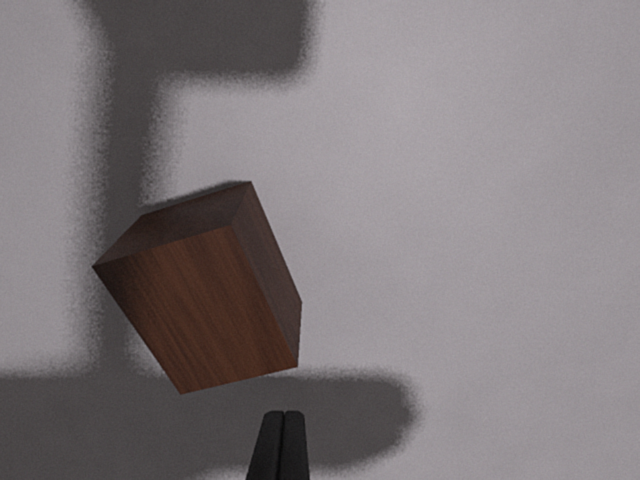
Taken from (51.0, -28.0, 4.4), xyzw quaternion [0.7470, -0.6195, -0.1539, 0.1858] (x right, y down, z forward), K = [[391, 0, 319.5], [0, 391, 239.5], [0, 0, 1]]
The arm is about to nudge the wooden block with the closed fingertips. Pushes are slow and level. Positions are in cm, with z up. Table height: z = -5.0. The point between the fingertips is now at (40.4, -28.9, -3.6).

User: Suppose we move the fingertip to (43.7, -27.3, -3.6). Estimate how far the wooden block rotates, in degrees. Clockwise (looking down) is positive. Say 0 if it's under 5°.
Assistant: 0

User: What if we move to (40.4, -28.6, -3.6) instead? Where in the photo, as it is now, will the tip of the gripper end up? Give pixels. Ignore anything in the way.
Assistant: (273, 419)

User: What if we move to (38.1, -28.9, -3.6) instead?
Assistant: (275, 464)

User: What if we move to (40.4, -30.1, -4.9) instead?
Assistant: (322, 392)

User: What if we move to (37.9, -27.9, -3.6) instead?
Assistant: (244, 465)
